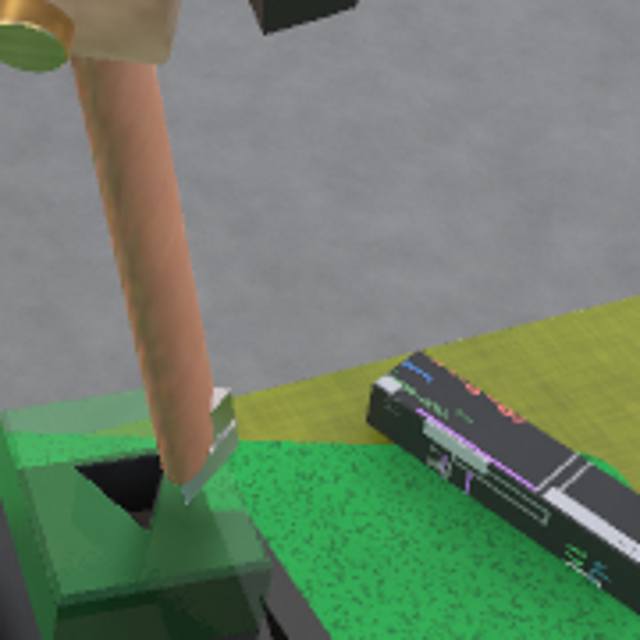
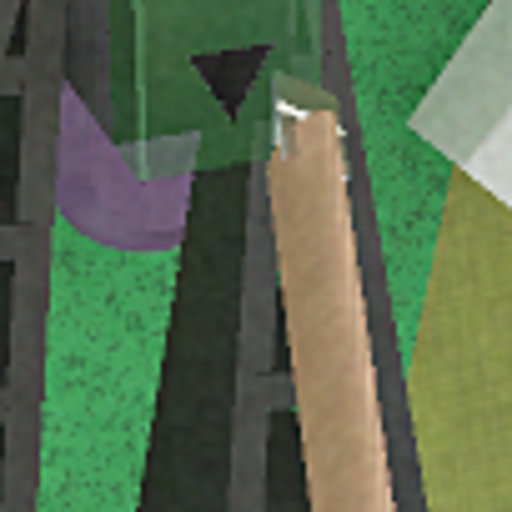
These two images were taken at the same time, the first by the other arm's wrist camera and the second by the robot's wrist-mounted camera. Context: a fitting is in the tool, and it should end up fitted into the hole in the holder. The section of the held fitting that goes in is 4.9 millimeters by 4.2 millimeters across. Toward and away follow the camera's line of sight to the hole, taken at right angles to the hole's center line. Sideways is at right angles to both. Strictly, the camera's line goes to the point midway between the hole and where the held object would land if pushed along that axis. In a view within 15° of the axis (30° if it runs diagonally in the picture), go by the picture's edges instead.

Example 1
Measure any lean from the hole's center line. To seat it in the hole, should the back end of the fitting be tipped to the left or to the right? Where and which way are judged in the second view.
right
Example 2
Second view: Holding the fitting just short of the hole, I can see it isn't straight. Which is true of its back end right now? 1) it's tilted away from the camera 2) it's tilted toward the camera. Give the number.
1
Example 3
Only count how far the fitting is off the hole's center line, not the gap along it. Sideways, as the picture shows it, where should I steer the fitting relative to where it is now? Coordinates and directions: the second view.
Further left
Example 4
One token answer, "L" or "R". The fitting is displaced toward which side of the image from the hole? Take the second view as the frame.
R
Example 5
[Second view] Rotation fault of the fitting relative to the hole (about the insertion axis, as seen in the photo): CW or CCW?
CW
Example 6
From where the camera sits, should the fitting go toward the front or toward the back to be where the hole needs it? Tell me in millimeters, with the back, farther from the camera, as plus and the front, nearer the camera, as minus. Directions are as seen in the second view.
-2.9 mm
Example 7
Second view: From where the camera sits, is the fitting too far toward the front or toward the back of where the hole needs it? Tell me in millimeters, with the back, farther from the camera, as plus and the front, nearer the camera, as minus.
+2.9 mm
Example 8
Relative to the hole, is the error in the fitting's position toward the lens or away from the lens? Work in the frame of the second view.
Away from the lens
